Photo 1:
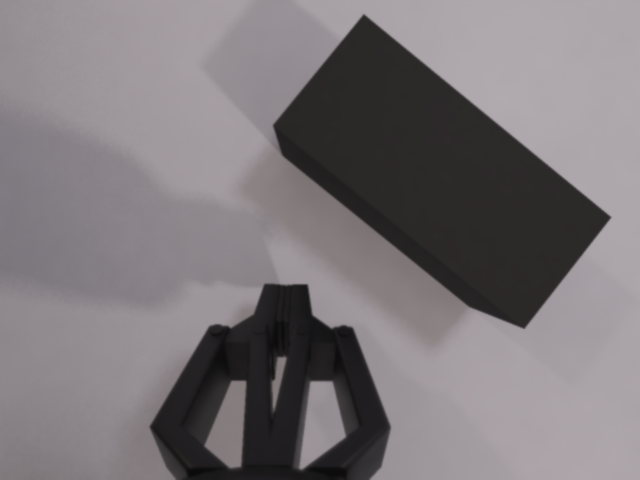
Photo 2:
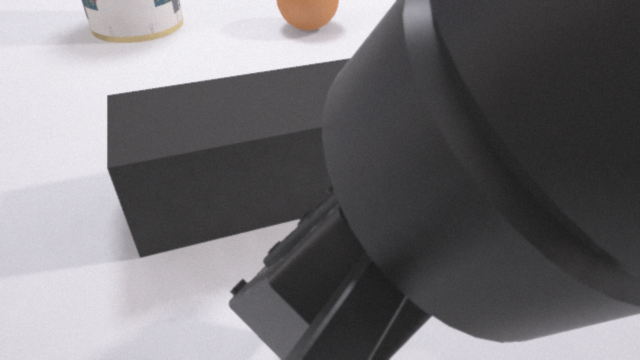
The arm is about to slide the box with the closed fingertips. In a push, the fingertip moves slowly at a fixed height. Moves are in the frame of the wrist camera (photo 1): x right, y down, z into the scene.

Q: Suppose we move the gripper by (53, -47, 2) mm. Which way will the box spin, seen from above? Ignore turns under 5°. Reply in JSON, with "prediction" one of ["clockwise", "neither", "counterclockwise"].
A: {"prediction": "neither"}

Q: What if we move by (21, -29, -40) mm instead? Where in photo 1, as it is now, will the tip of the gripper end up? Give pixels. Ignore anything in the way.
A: (340, 237)

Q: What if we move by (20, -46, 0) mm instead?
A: (332, 198)
